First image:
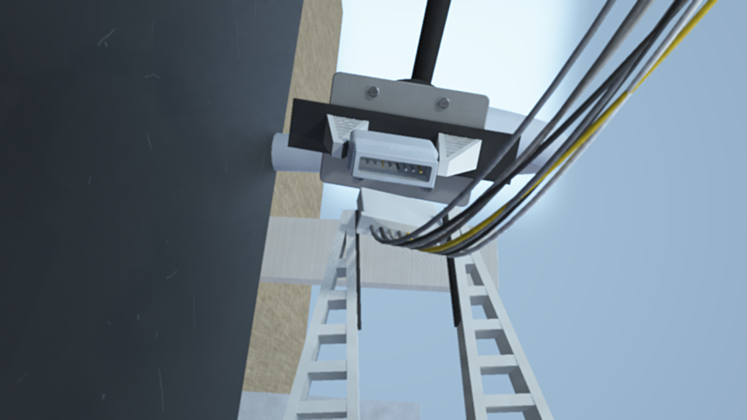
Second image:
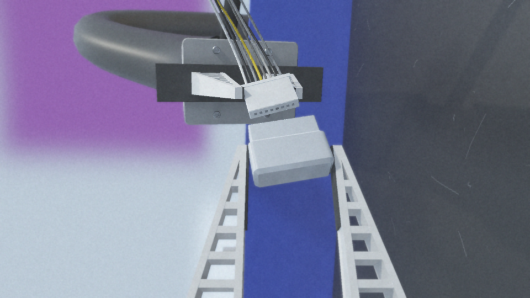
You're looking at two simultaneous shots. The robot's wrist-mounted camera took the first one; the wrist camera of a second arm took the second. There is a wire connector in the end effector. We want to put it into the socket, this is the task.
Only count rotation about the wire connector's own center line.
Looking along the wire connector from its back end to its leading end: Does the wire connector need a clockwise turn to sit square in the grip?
no

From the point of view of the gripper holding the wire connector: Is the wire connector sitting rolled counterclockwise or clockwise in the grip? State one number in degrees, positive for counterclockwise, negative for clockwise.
-16.5

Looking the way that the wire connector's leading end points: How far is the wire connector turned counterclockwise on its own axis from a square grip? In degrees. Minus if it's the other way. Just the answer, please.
-16.5

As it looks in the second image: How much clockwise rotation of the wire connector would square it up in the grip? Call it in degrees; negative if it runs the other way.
+16.5
